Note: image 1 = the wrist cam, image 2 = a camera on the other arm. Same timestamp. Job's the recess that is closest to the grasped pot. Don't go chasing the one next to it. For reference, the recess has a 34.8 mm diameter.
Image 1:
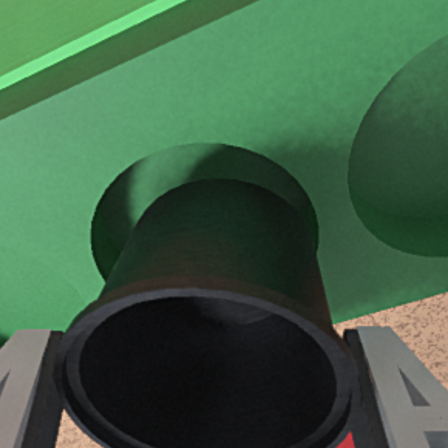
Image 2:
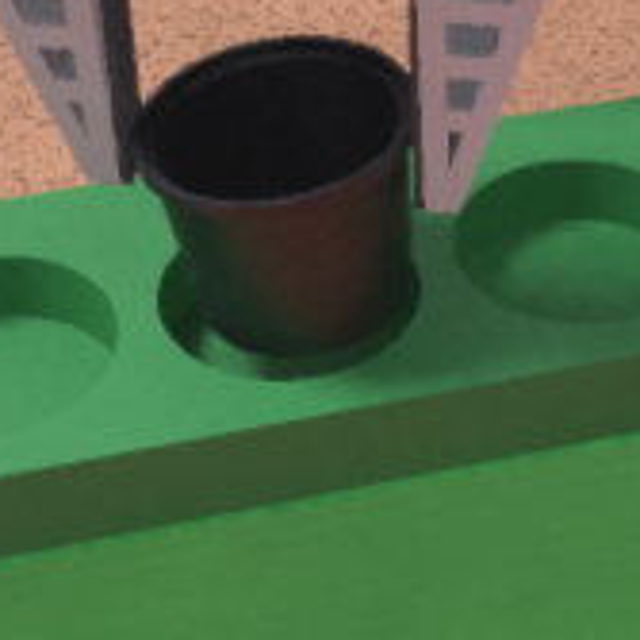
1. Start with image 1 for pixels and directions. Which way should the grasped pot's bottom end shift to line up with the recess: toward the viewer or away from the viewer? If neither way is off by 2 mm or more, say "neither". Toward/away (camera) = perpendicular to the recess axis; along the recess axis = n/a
neither

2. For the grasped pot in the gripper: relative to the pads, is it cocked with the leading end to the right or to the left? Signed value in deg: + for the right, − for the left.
6

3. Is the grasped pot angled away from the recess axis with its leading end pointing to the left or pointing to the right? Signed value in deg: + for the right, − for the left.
6

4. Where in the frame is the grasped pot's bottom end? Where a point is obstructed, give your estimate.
(222, 260)

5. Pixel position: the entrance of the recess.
(204, 249)

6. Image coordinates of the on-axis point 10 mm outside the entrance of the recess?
(205, 292)

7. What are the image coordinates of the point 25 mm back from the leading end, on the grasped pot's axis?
(205, 388)

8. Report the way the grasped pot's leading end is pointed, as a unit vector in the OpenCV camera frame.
[0.10, -0.70, 0.70]

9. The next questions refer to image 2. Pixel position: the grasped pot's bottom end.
(307, 285)

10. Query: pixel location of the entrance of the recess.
(289, 289)

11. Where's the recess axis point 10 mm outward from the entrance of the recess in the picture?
(285, 230)

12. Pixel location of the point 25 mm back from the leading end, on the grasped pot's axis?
(276, 130)

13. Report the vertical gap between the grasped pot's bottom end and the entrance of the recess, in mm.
1.7 mm

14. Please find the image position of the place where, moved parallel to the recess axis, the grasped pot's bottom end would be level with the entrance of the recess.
(307, 295)

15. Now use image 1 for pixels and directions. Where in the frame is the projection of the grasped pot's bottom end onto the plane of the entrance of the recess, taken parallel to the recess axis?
(221, 253)
